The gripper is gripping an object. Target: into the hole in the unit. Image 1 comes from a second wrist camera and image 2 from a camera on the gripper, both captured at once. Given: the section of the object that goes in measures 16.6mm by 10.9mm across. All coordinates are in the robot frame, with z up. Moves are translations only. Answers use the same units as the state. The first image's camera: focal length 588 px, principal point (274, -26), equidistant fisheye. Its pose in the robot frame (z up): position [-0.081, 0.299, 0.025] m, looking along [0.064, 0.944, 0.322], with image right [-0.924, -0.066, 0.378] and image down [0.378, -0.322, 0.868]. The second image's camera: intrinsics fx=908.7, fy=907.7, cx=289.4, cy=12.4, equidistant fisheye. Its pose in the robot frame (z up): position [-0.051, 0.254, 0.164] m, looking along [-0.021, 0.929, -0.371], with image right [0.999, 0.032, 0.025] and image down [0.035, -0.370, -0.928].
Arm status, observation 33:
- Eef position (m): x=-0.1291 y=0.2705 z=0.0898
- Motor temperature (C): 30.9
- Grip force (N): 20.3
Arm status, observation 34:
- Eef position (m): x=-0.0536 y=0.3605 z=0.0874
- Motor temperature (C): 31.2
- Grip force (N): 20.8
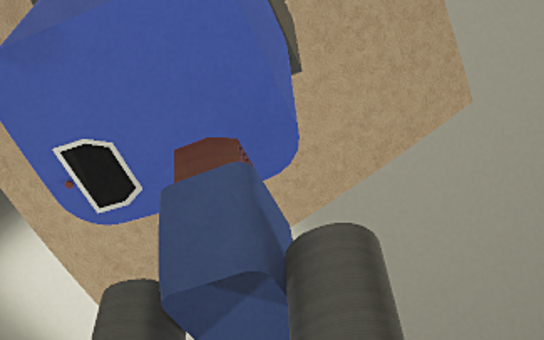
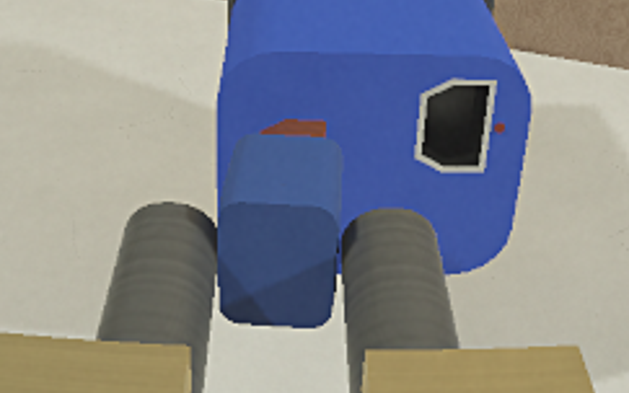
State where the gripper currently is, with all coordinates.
x=-0.0536 y=0.3605 z=0.0874

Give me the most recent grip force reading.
20.8 N

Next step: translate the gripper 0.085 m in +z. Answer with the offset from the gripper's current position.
x=0.0000 y=0.0000 z=0.0850

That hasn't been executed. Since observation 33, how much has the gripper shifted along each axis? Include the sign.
x=0.0755 y=0.0900 z=-0.0024
